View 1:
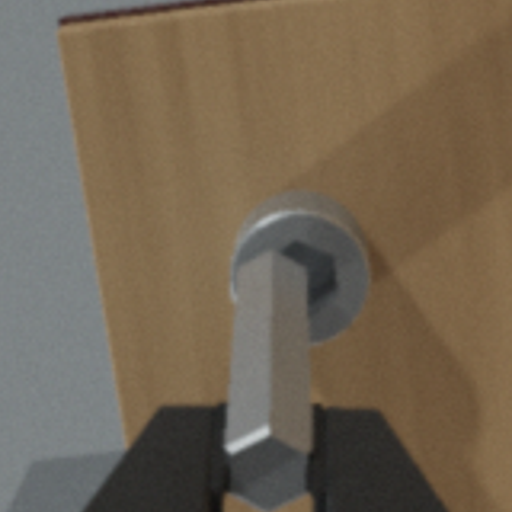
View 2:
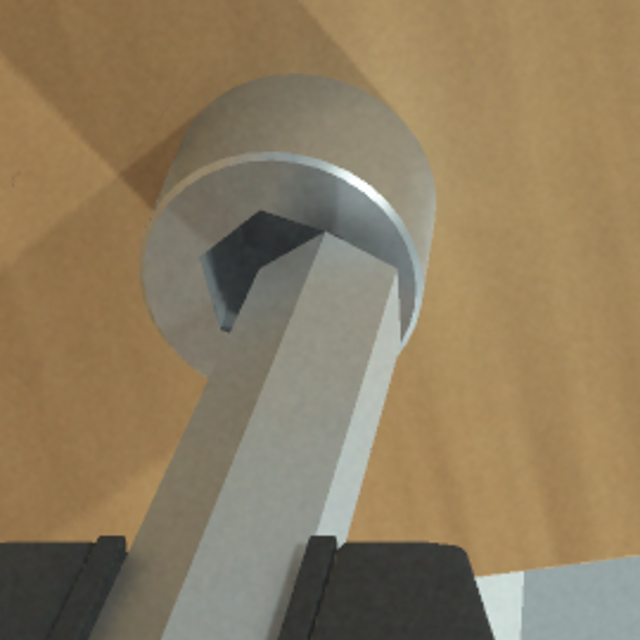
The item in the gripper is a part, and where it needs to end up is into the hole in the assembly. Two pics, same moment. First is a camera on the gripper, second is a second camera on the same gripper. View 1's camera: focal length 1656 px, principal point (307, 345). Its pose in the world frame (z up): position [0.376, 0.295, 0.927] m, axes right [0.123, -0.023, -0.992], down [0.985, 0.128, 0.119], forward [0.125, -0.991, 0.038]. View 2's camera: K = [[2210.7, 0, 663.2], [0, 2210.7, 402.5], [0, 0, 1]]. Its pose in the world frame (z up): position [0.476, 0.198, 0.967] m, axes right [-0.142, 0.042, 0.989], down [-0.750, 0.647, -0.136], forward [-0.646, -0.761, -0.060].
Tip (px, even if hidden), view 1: (271, 284)
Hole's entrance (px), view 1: (300, 280)
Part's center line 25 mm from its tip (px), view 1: (270, 364)
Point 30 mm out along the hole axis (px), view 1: (298, 347)
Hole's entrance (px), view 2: (280, 283)
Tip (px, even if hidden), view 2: (332, 302)
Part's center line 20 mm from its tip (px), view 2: (282, 438)
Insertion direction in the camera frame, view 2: [-0.02, -0.52, 0.86]
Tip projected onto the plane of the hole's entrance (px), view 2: (336, 283)
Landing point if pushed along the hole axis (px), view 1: (272, 279)
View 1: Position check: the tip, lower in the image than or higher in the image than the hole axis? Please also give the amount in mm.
0 mm
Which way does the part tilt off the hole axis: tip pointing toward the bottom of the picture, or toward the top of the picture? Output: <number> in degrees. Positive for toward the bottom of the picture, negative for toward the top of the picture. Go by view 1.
-7
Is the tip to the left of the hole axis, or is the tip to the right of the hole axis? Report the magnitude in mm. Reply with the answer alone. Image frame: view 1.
4 mm left
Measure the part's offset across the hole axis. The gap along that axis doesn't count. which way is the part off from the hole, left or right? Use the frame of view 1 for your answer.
left
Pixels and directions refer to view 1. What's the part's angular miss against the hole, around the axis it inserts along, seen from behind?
9 degrees clockwise
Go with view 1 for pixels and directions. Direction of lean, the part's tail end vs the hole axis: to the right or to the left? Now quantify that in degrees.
1° right
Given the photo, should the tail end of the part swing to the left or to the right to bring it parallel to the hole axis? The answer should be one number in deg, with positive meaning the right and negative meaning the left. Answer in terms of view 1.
-1
